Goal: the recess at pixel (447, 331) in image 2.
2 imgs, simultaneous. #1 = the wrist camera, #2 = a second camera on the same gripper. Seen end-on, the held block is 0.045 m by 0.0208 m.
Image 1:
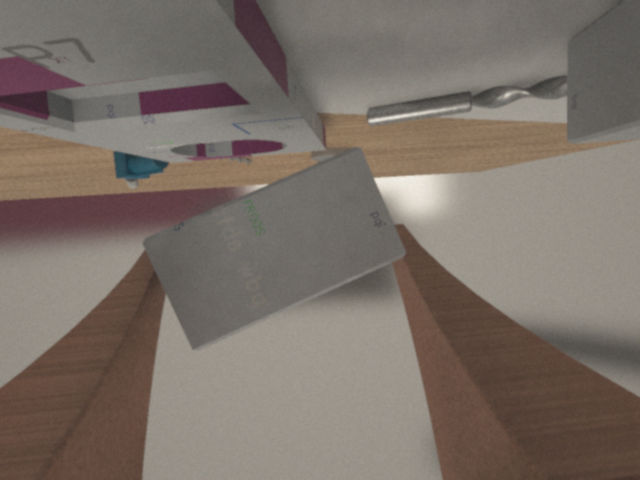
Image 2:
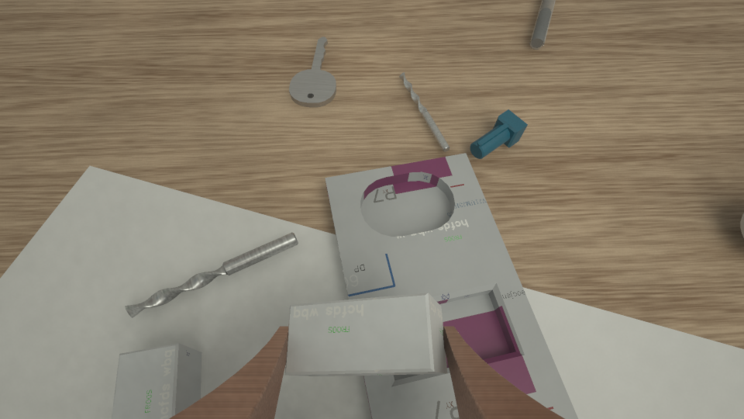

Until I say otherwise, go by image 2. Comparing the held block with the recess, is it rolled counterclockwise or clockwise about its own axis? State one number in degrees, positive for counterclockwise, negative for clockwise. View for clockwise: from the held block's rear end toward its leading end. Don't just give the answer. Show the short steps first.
Across its leading end, its midline runs from (378, 313) to (379, 372)
Matched to the recess, that would run from (373, 314) to (385, 371)
So it's rolled about 12° clockwise
Final answer: -12
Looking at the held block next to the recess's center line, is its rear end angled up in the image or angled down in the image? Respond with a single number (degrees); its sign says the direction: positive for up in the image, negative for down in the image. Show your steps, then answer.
Leading end at (379, 342)
20 mm back along its center line: (358, 335)
If it were straight, that would be at (381, 330)
The difference has a component of 4.6 px down in the image
At about 3.46 px/mm, that's 4.6 / 3.46 = 1.3 mm
Its rear end leans asin(1.3 / 20) = 4° that way, so its leading end points up in the image
Final answer: -4
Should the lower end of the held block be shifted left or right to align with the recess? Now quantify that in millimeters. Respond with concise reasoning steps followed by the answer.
Leading end at (379, 342), recess at (447, 331)
Gap along the axis ≈ 22.0 mm
Pushed straight in, it lands at (377, 352)
Its miss has a component of 71.1 px left
Scale that way ≈ 2.49 px/mm
Offset = 71.1 / 2.49 = 28.6 mm
Final answer: Right, 28.6 mm
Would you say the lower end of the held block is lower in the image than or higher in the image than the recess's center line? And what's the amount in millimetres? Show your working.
Leading end at (379, 342), recess at (447, 331)
Gap along the axis ≈ 22.0 mm
Pushed straight in, it lands at (377, 352)
Its miss has a component of 20.6 px down in the image
Scale that way ≈ 2.61 px/mm
Offset = 20.6 / 2.61 = 7.9 mm
Final answer: Lower, 7.9 mm
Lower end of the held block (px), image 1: (257, 196)
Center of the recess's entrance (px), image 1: (127, 108)
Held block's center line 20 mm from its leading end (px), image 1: (295, 279)
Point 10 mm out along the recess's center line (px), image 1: (132, 152)
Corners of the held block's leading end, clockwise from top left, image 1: (146, 237), (355, 146), (342, 165), (179, 236)
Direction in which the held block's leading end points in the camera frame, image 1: [-0.41, -0.91, -0.05]
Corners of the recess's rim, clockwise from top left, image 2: (379, 312), (493, 288), (517, 350), (395, 380)
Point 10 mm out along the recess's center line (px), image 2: (452, 326)
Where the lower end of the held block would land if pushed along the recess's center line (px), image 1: (249, 92)
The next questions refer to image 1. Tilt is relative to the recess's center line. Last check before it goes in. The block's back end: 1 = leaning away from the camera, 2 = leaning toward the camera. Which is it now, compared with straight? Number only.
2
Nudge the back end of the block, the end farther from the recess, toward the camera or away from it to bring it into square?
Away from it
